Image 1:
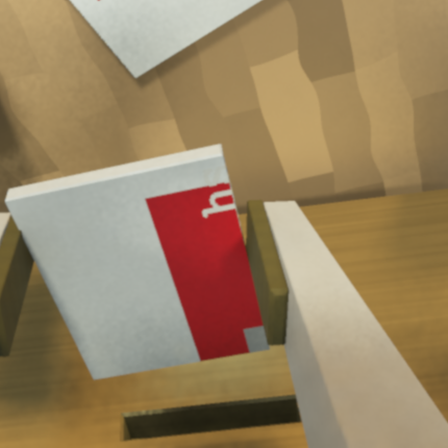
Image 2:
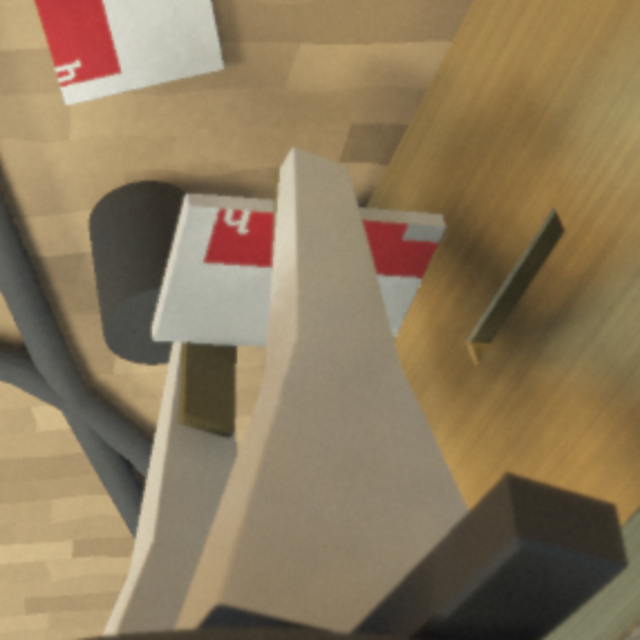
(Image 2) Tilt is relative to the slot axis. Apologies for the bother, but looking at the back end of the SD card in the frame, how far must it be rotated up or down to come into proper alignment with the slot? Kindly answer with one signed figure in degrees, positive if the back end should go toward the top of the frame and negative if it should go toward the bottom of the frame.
+2°
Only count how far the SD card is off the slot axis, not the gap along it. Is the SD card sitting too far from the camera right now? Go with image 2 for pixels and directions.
Yes
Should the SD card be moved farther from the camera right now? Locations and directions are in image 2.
No
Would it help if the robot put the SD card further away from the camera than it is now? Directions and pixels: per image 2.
No
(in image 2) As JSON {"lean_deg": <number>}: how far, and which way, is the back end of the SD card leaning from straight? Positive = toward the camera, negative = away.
{"lean_deg": -7}
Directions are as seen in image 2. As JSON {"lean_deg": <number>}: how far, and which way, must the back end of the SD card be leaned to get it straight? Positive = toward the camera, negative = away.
{"lean_deg": 7}
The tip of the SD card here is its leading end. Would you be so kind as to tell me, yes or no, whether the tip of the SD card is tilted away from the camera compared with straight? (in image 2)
No
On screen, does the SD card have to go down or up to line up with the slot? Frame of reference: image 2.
Up
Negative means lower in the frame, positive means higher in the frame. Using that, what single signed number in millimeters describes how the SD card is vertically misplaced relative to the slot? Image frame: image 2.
-1.0 mm
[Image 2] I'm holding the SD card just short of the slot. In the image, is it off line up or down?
down
